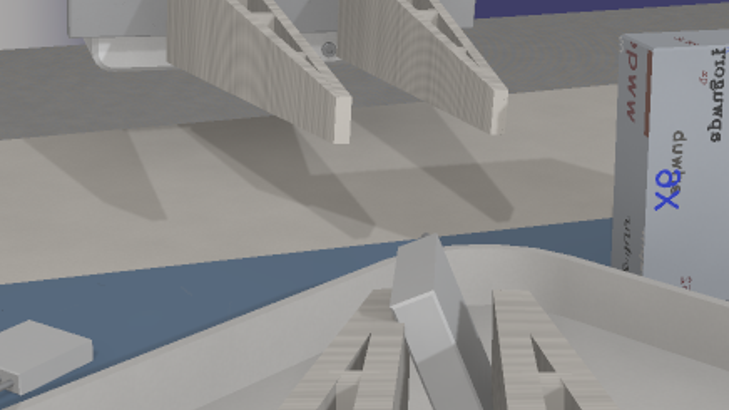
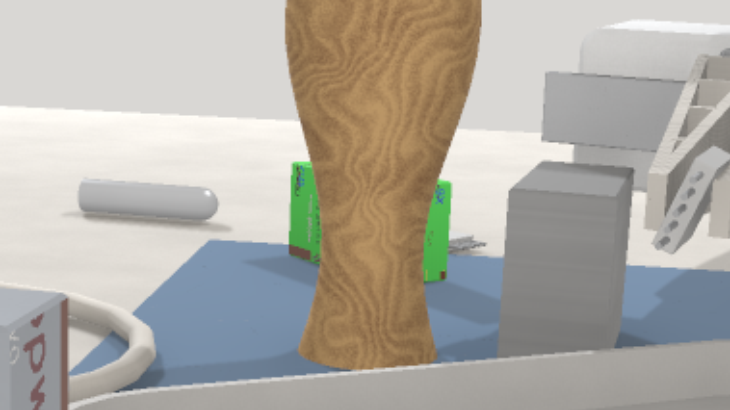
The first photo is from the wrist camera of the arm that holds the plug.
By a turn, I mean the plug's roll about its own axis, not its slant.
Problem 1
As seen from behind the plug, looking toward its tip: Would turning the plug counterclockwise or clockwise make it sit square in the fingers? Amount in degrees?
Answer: 22 degrees clockwise
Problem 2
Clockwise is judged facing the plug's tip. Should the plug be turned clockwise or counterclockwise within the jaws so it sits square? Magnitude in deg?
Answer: 22 degrees counterclockwise
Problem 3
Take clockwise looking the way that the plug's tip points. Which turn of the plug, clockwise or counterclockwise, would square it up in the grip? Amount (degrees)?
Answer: 22 degrees clockwise
